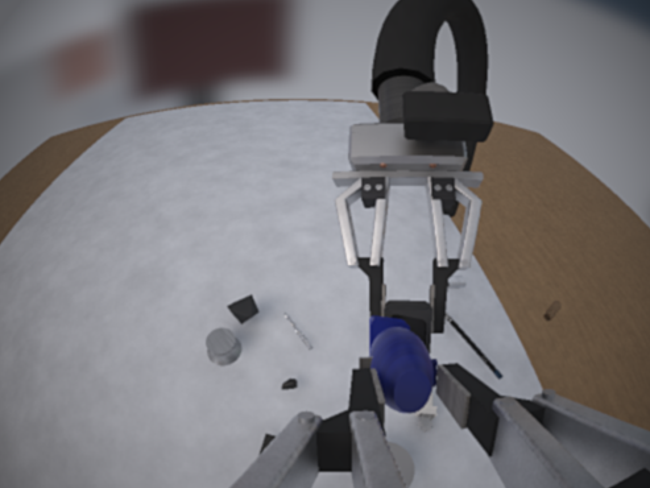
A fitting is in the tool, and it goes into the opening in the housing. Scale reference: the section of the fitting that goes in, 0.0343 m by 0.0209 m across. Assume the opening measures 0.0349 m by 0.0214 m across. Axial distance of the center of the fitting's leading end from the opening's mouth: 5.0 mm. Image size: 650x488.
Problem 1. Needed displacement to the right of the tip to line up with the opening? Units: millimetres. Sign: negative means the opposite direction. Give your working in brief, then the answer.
Tip at (387, 344), opening at (407, 343)
Gap along the axis ≈ 5.0 mm
Pushed straight in, it lands at (387, 342)
Its miss has a component of 20.2 px to the left
Scale that way ≈ 1.7 px/mm
Offset = 20.2 / 1.7 = 11.9 mm
Answer: 11.9
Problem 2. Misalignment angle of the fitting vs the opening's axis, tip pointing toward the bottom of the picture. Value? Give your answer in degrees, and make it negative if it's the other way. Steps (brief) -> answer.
Tip at (387, 344)
50 mm back along its center line: (402, 374)
If it were straight, that would be at (381, 373)
The difference has a component of 0.7 px toward the bottom of the picture
At about 2.23 px/mm, that's 0.7 / 2.23 = 0.3 mm
Its rear end leans asin(0.3 / 50) = 0° that way
Answer: 0
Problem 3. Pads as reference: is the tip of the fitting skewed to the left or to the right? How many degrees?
0°
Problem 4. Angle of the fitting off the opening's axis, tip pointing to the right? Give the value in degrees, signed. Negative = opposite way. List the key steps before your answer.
Tip at (387, 344)
50 mm back along its center line: (402, 374)
If it were straight, that would be at (381, 373)
The difference has a component of 21.4 px to the right
At about 2.4 px/mm, that's 21.4 / 2.4 = 8.9 mm
Its rear end leans asin(8.9 / 50) = 10° that way, so its tip points to the left
Answer: -10
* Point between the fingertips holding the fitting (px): (406, 381)
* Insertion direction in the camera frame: [0.18, -0.01, 0.98]
